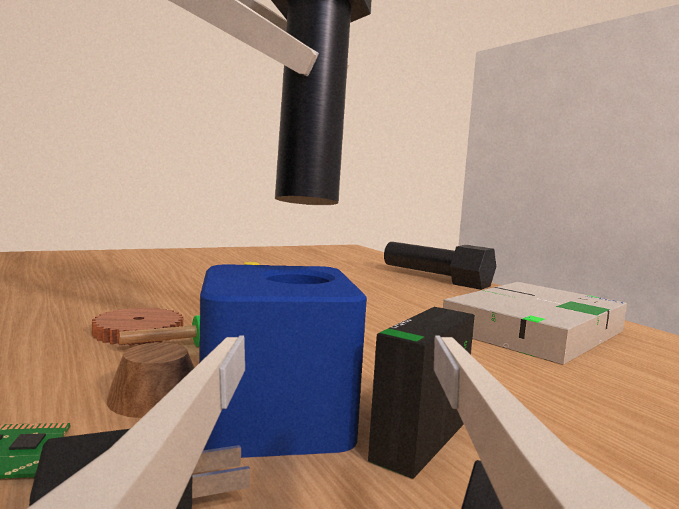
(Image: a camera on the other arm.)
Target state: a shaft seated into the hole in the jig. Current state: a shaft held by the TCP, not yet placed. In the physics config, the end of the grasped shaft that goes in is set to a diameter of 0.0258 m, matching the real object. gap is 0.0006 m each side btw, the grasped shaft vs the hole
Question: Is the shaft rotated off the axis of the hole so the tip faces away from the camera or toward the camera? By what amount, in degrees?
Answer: 10° toward

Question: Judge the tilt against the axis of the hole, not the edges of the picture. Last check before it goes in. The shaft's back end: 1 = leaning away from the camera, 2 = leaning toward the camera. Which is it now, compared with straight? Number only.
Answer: 1

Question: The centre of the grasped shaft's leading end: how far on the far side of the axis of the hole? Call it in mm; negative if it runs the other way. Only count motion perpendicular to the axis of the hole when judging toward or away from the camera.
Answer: -1.1

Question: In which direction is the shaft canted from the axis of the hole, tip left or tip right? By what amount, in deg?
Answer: 1° left

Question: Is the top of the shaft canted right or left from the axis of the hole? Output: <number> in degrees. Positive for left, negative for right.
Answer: -1

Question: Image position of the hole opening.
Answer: [298, 276]

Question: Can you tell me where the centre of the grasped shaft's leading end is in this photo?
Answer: [306, 200]

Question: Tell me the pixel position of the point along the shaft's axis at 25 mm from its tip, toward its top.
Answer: [310, 139]

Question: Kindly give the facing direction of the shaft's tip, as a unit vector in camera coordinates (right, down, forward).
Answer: [-0.06, 1.00, -0.03]

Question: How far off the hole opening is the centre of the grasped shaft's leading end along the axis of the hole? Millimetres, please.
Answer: 31.4 mm

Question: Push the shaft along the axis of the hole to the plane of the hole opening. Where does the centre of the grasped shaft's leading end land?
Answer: [303, 276]
